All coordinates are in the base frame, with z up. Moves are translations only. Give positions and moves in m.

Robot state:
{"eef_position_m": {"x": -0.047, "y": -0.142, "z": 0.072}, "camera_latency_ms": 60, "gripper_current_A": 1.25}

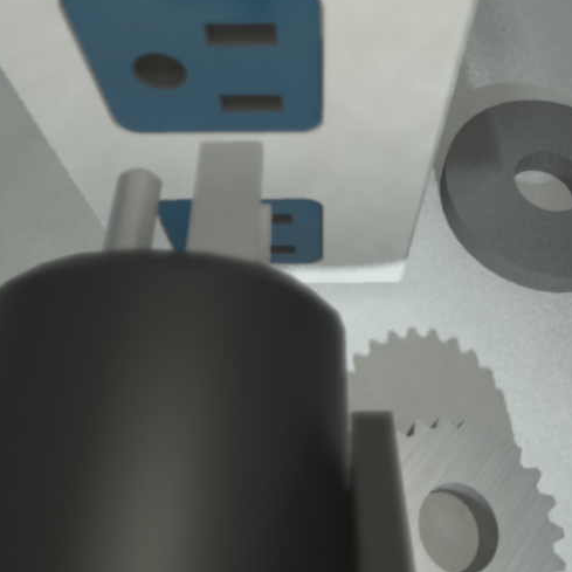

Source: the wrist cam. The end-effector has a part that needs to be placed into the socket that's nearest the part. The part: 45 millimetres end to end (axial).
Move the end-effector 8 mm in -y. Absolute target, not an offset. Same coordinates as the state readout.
{"x": -0.047, "y": -0.150, "z": 0.072}
